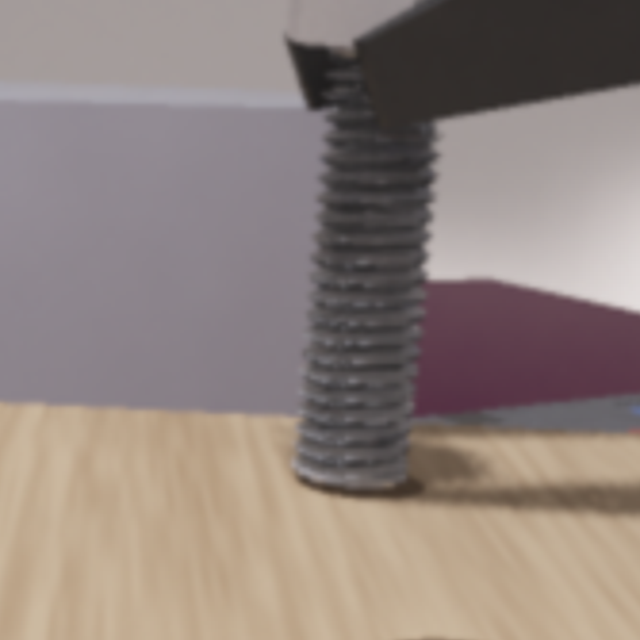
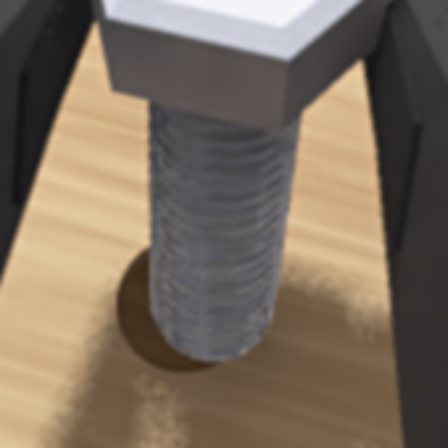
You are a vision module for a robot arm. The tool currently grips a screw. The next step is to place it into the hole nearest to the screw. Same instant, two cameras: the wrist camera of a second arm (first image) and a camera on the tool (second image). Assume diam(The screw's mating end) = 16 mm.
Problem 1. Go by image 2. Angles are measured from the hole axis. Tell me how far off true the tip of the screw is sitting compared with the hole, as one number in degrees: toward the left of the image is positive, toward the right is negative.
-2°
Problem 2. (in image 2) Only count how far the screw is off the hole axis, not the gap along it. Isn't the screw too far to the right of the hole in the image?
Yes
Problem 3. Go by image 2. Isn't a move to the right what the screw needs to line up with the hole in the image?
No
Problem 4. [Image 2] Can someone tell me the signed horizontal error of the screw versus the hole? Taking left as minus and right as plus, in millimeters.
+3.6 mm
